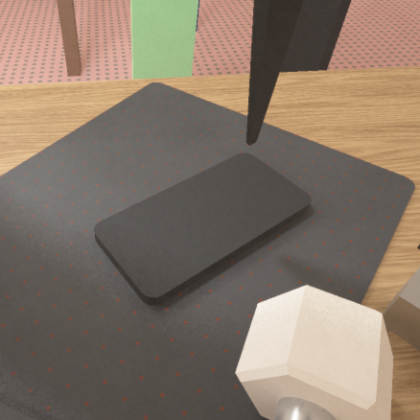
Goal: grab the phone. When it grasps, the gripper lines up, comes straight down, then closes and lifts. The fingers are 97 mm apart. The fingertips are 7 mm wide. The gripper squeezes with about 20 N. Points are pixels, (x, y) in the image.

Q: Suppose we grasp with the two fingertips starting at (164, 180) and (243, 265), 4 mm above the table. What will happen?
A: It's held firmly, and lifts cleanly.
